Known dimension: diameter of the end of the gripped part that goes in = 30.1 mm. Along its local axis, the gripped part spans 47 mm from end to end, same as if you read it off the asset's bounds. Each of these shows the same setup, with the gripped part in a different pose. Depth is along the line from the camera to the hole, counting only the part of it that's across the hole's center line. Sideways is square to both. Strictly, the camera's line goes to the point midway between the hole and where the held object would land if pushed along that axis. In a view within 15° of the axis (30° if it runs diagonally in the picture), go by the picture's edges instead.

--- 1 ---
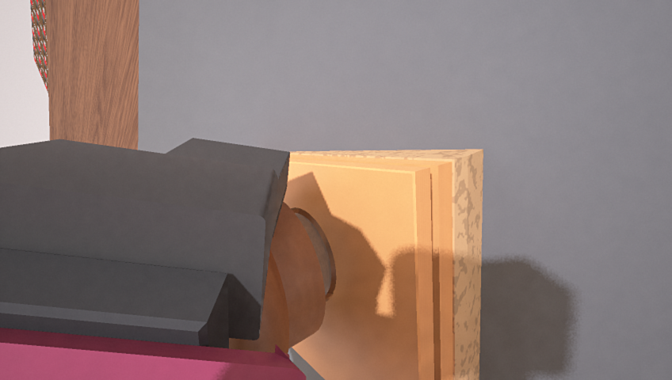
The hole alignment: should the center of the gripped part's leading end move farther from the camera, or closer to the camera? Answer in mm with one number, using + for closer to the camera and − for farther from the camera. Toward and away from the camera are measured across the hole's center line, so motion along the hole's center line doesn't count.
-0.1

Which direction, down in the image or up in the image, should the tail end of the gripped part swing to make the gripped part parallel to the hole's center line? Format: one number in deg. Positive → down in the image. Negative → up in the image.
0

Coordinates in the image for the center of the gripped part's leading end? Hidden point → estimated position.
[304, 255]

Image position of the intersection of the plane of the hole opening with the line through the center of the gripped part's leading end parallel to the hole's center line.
[305, 254]

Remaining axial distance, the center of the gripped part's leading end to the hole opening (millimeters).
0.5 mm

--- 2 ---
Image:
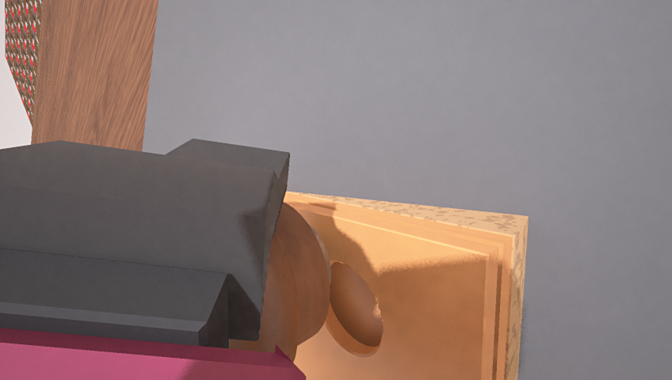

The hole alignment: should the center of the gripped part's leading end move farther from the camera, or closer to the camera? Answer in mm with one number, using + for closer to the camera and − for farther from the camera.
+2.3

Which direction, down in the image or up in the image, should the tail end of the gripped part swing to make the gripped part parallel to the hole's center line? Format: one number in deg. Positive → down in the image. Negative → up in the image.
0

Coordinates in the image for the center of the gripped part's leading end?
[301, 261]

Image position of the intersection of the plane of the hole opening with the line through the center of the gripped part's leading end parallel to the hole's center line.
[317, 254]

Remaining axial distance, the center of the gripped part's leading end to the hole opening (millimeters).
7.0 mm

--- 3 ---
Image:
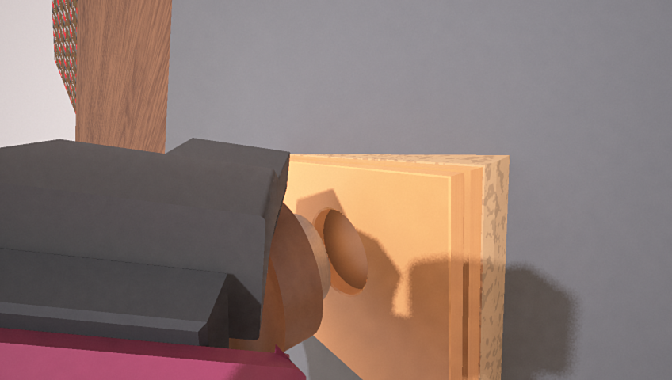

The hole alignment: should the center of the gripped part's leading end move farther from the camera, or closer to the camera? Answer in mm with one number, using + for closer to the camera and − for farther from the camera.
-1.0

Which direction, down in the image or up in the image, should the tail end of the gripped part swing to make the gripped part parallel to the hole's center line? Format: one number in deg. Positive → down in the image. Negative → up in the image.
0

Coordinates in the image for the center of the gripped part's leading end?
[304, 256]

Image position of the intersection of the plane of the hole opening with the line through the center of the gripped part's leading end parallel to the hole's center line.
[335, 245]

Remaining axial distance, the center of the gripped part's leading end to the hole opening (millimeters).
12.6 mm

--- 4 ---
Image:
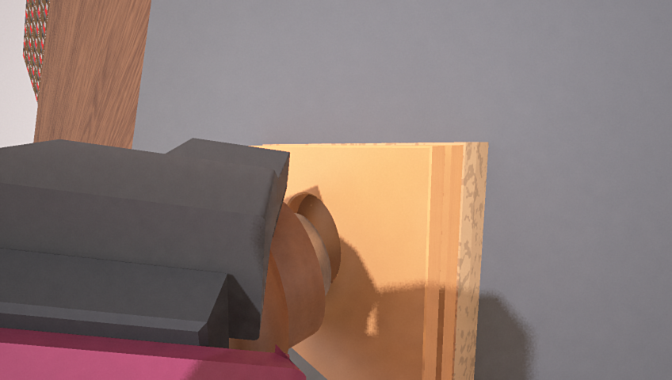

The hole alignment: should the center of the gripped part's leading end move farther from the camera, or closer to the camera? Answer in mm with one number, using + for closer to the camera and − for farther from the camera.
+1.7

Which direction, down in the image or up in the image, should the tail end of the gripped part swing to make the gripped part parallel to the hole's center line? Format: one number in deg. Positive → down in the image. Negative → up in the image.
-4

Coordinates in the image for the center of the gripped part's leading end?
[304, 255]

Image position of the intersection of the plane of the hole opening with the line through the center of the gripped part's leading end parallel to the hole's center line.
[309, 254]

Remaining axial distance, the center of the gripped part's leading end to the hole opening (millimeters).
2.1 mm

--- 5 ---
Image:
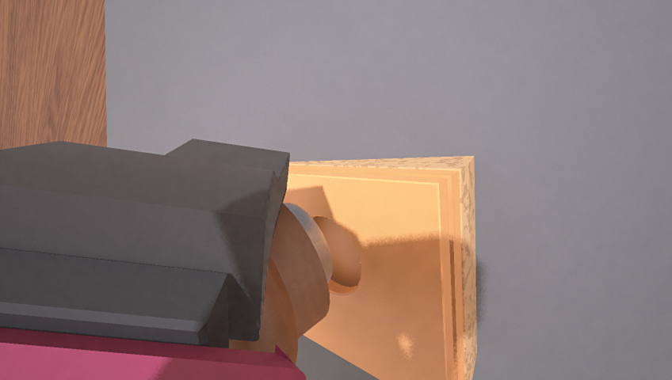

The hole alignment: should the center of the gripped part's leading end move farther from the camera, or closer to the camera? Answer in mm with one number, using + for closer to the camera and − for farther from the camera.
-9.1

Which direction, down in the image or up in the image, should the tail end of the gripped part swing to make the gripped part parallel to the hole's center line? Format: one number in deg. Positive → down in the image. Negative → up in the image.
-1

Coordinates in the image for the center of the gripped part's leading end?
[303, 243]

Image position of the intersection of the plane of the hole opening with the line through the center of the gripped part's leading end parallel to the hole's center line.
[329, 229]

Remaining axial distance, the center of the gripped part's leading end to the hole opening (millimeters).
12.7 mm
